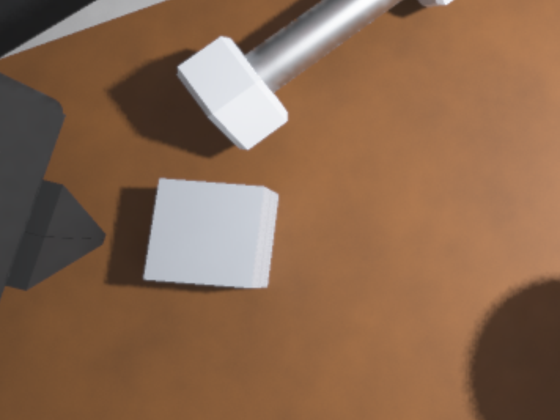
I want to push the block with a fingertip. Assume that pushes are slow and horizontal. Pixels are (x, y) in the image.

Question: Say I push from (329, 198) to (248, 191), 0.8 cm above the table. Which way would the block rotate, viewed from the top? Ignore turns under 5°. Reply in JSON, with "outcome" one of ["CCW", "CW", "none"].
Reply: {"outcome": "CCW"}
